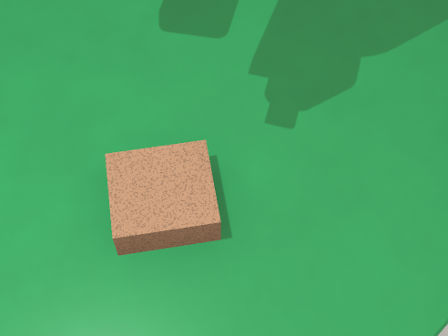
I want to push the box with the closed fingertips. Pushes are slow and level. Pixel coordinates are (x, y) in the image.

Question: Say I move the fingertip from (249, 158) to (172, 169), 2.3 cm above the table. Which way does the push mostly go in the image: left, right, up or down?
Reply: left

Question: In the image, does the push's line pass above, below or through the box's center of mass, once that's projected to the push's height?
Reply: Above it

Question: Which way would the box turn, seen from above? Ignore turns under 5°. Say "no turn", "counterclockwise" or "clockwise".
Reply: counterclockwise
